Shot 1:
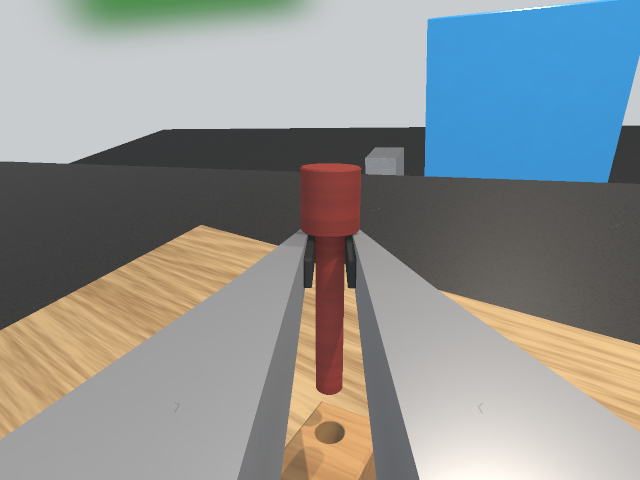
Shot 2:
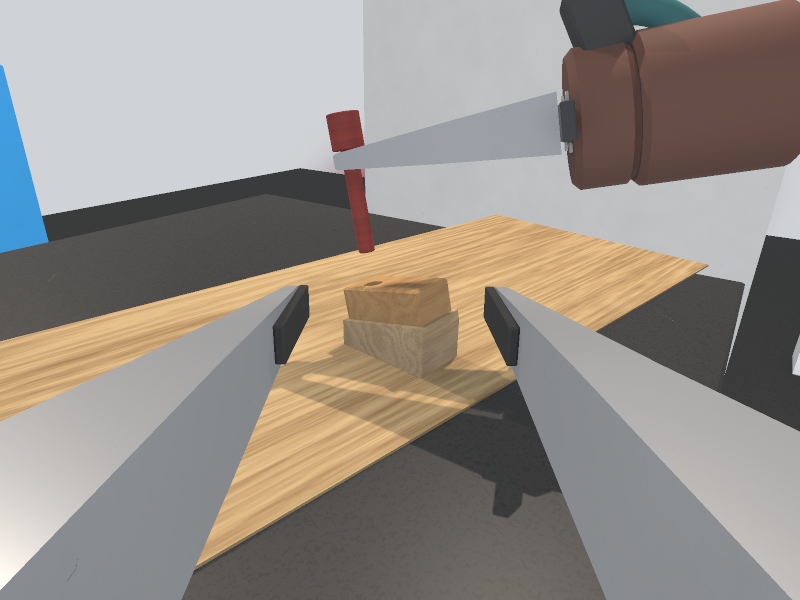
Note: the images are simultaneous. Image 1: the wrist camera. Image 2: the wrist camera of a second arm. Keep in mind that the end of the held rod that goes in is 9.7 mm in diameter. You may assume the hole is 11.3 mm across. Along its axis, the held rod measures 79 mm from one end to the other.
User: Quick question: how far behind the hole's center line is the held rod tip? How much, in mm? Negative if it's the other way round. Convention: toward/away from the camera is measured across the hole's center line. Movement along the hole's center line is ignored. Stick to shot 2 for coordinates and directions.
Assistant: 0
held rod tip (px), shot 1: (329, 387)
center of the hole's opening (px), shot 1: (329, 431)
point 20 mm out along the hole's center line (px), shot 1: (329, 386)
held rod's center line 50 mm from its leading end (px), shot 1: (330, 257)
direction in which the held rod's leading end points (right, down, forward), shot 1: [-0.01, 0.96, 0.29]
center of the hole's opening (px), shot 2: (373, 283)
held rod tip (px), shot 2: (367, 251)
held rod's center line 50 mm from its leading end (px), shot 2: (351, 166)
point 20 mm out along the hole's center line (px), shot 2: (367, 251)
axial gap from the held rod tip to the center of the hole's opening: 20 mm
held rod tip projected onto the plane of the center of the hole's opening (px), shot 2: (372, 283)
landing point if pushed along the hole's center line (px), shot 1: (328, 431)
